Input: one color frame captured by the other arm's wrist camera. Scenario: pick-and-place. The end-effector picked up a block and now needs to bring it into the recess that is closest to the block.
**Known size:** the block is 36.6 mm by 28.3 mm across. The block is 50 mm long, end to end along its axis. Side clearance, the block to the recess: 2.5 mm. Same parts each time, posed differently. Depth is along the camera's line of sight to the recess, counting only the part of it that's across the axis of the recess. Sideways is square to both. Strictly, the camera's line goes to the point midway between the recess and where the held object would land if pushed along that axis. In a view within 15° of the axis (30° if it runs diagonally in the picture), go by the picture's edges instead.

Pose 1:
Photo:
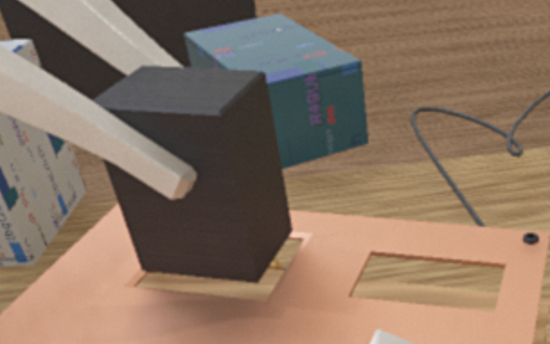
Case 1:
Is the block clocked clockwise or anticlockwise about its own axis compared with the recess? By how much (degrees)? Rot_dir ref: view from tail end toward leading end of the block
0 deg
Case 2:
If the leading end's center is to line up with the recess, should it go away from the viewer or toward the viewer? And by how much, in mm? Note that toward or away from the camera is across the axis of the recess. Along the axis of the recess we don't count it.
0.0 mm
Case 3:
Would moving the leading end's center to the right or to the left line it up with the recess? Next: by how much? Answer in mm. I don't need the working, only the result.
0.0 mm
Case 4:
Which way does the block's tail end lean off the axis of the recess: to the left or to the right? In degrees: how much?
0 deg
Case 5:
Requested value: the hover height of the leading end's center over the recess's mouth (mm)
2.5 mm

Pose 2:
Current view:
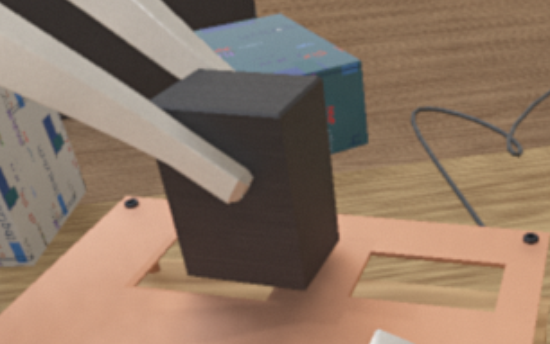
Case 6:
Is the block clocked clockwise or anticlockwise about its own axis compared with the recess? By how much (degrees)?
Clockwise, 2 deg
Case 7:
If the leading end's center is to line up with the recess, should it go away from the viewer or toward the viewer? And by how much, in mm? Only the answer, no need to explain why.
Away, 8.6 mm
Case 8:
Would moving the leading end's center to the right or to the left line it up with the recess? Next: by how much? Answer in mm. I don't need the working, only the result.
Left, 12.8 mm
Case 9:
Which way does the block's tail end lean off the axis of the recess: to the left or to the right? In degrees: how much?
Right, 1 deg
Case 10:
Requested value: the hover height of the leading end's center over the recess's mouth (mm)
2.3 mm

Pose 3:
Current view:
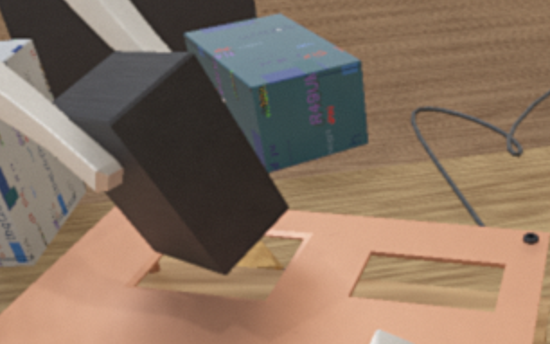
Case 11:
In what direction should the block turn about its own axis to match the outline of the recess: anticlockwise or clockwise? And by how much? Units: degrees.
Anticlockwise, 25 deg
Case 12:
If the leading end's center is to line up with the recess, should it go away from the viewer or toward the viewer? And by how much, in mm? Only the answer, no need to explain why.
Toward, 0.5 mm
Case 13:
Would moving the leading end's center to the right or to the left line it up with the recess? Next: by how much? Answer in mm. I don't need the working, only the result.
Left, 1.8 mm
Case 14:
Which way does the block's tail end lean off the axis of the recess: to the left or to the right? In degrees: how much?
Left, 20 deg
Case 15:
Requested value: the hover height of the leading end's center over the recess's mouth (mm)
8.8 mm

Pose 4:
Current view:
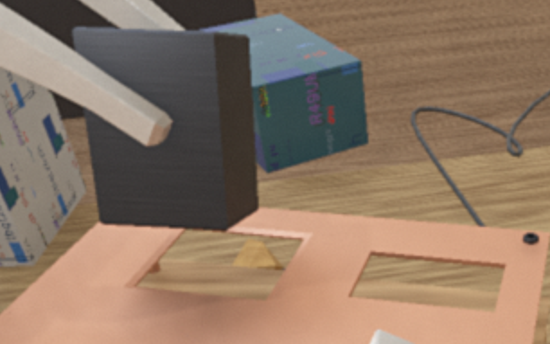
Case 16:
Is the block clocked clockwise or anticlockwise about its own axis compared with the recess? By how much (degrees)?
Anticlockwise, 7 deg
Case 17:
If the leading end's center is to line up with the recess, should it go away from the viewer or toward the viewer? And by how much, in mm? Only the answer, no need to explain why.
Toward, 4.5 mm
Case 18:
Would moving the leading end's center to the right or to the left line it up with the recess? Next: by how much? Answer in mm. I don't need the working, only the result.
Right, 7.6 mm
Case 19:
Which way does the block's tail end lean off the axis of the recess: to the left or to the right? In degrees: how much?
Right, 10 deg
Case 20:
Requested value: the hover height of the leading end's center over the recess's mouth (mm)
13.7 mm

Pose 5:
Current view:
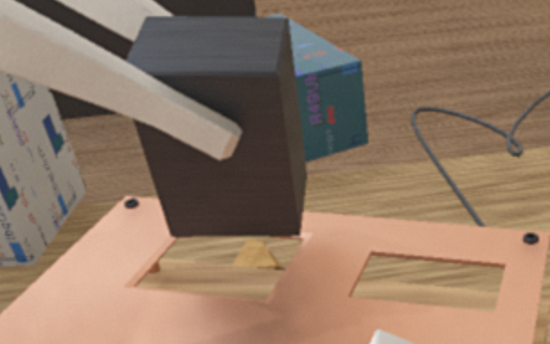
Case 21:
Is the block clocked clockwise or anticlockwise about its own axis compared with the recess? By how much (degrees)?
Anticlockwise, 14 deg
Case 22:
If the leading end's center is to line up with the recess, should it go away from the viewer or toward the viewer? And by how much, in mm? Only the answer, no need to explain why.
Toward, 2.6 mm
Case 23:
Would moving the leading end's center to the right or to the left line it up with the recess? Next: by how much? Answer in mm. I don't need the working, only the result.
Left, 9.4 mm
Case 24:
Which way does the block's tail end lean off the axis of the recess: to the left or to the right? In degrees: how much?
0 deg
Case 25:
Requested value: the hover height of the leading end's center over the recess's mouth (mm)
14.6 mm

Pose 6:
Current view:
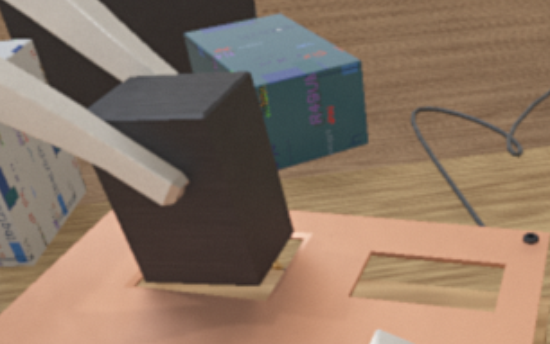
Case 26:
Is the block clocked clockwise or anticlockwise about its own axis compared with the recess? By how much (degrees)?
0 deg
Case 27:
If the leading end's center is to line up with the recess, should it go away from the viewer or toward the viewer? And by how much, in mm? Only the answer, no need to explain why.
Away, 2.8 mm
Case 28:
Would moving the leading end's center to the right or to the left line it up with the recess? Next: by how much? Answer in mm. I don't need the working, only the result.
Left, 0.2 mm
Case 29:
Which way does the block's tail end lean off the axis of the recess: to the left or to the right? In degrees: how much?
Left, 5 deg
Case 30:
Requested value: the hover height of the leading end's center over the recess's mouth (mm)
1.9 mm

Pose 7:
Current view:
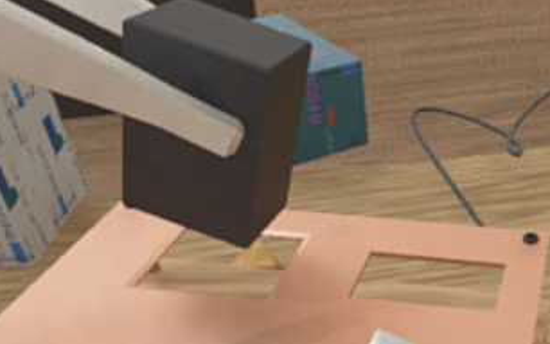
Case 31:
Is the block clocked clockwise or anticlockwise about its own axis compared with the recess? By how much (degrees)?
Clockwise, 1 deg
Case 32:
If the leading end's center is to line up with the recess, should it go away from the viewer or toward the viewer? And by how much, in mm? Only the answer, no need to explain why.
Toward, 0.2 mm
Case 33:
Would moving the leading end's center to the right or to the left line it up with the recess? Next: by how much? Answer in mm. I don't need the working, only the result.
Right, 0.1 mm
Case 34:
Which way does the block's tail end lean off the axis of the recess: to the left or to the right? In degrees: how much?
Right, 16 deg
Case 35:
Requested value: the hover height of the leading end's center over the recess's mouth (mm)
17.7 mm
